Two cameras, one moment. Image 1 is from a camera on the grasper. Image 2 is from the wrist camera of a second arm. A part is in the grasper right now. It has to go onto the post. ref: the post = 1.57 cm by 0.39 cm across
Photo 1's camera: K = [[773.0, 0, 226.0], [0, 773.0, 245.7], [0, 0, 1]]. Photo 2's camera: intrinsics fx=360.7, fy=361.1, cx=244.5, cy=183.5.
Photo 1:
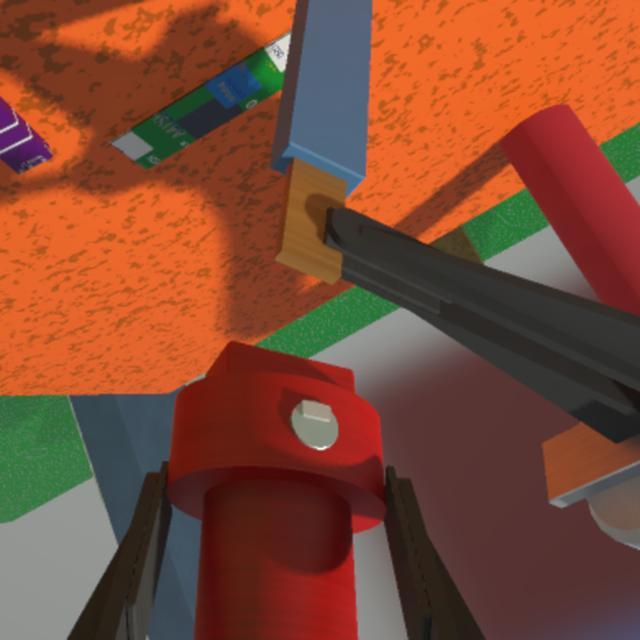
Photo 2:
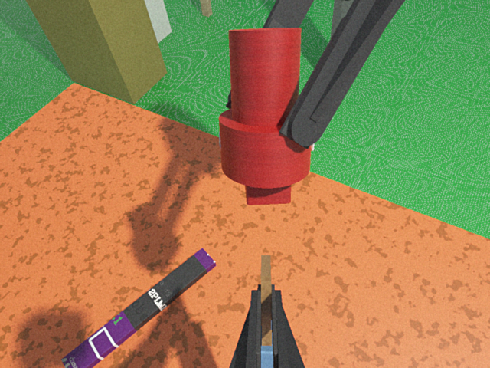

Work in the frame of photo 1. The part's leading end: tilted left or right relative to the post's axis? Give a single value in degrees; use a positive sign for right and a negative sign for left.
-5

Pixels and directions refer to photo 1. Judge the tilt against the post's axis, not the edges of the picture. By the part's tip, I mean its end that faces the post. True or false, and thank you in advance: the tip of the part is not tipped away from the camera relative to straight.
True

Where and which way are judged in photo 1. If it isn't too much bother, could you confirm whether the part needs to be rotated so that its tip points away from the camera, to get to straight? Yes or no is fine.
Yes

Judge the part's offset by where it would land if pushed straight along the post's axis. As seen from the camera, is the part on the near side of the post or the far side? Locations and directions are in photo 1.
near

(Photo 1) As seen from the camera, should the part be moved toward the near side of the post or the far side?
far

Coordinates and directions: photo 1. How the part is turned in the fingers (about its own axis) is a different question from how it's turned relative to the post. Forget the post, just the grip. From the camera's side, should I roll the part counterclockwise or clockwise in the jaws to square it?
counterclockwise

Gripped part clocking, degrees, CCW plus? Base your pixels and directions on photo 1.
-23°

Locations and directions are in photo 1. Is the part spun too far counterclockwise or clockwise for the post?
Counterclockwise
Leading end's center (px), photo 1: (278, 372)
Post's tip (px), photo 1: (307, 268)
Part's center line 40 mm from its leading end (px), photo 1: (276, 575)
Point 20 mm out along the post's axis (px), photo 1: (300, 338)
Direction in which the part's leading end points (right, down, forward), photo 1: [0.05, -0.77, 0.63]
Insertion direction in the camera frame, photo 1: [0.15, -0.74, 0.66]
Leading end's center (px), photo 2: (265, 188)
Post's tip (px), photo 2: (265, 265)
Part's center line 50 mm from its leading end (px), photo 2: (264, 47)
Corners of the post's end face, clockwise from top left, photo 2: (261, 255), (270, 255), (271, 276), (260, 276)
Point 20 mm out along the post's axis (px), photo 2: (265, 218)
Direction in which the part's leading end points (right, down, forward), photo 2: [0.03, 0.91, 0.41]
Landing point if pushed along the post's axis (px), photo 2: (266, 259)
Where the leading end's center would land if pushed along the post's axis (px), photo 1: (292, 260)

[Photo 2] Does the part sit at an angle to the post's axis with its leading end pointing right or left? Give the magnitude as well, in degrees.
0°
